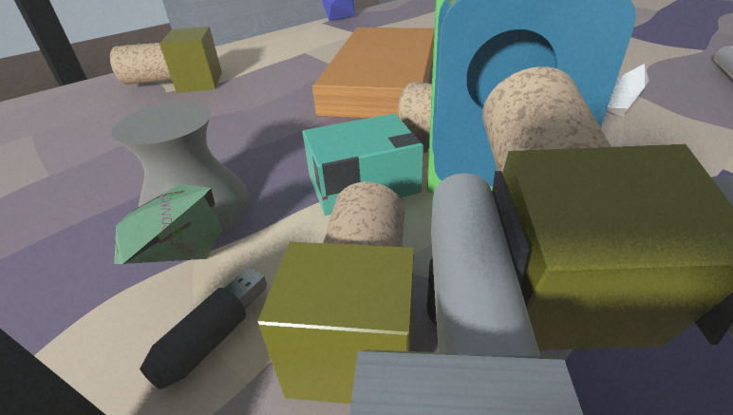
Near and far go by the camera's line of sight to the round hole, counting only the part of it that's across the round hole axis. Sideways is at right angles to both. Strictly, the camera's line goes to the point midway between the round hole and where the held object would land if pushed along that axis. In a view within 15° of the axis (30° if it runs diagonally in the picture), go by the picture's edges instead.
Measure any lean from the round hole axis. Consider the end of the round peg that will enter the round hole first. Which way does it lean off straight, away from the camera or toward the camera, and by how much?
Toward the camera, 12°
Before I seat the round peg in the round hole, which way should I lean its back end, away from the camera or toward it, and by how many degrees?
Toward the camera, by 12 degrees.
